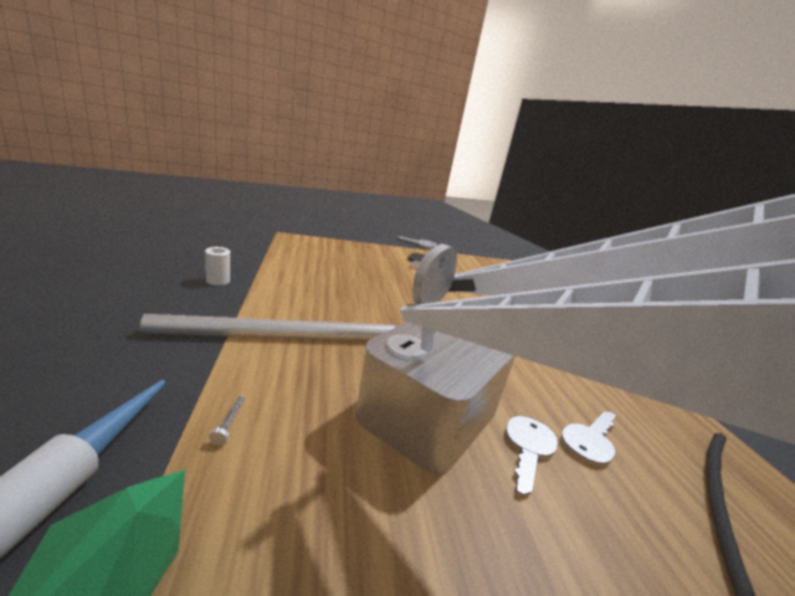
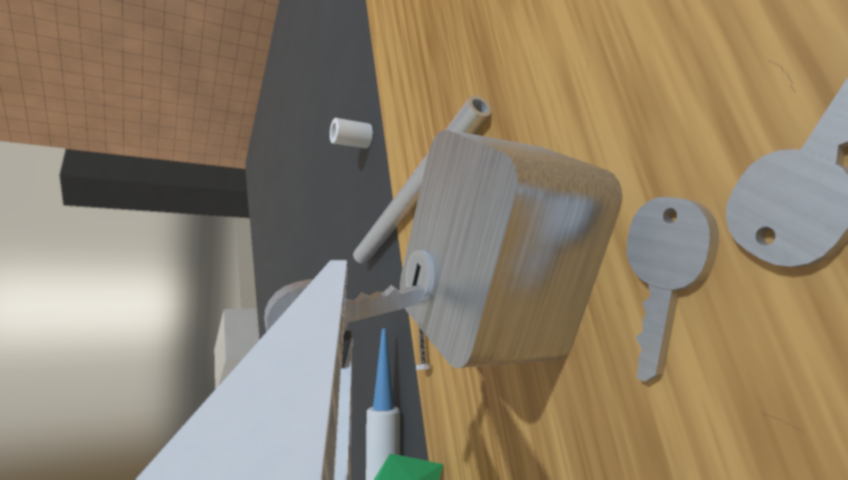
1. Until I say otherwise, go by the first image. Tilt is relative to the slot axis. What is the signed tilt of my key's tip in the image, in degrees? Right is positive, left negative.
6°
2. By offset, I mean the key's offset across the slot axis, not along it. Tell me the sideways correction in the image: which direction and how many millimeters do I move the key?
Left, 9.1 mm
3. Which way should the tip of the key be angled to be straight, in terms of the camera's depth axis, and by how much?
Toward the camera, 13°
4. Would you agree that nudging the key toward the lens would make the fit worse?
Yes
